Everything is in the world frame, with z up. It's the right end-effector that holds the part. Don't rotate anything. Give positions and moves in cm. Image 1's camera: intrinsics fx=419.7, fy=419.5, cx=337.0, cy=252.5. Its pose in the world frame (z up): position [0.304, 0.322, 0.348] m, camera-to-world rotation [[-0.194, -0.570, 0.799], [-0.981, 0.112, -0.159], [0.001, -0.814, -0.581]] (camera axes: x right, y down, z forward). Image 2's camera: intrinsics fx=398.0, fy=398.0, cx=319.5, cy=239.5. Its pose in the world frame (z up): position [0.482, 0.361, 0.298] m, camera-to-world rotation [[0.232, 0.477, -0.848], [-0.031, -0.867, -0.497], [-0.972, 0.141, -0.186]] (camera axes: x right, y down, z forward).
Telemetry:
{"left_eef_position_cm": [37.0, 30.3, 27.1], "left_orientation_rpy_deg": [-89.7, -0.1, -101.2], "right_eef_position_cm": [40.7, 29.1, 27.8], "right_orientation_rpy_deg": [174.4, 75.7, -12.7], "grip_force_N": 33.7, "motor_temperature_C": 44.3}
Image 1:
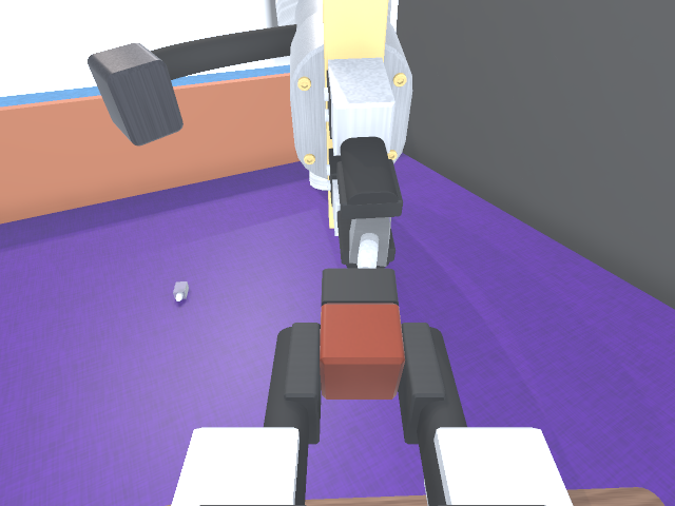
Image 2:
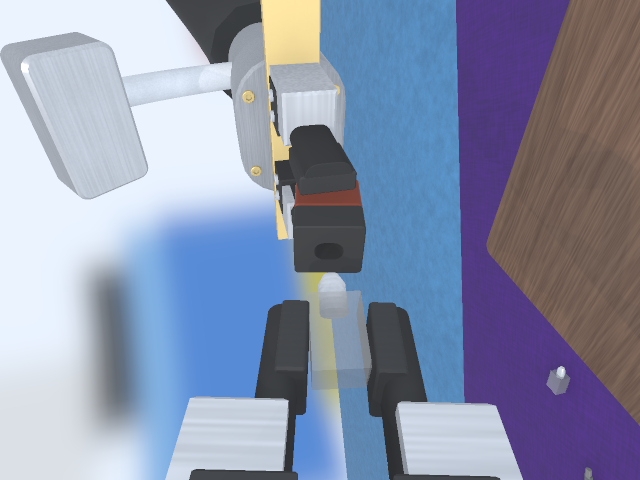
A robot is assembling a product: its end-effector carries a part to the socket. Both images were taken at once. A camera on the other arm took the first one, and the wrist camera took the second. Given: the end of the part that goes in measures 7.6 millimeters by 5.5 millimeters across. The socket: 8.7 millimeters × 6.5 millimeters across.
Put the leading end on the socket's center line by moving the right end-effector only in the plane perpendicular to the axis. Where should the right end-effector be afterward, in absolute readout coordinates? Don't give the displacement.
[40.7, 29.4, 27.8]

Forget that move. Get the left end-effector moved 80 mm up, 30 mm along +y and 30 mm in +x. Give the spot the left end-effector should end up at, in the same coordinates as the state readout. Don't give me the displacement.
[40.0, 33.3, 35.1]

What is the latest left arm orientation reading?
[-89.7, -0.1, -101.2]
